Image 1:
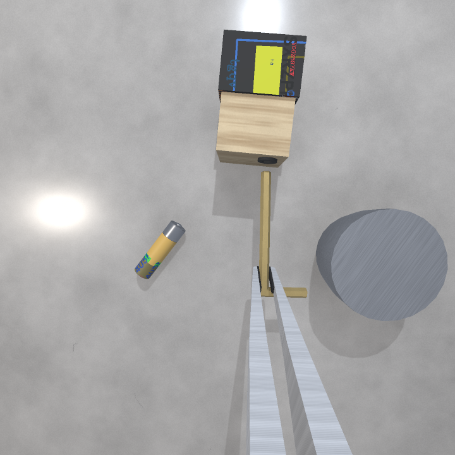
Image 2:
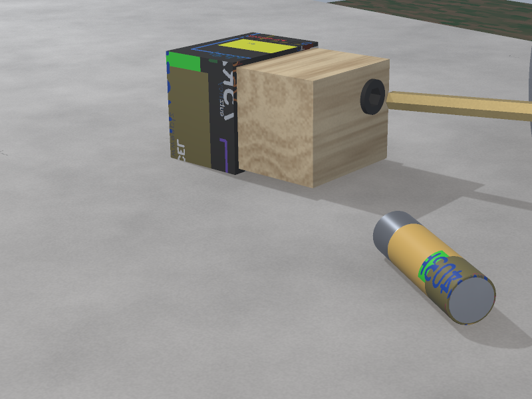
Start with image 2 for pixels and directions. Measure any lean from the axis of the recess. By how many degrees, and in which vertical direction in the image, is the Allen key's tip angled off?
5° down
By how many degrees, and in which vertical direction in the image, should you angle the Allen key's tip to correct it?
5° up
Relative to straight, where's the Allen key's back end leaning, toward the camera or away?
It's leaning away from the camera.
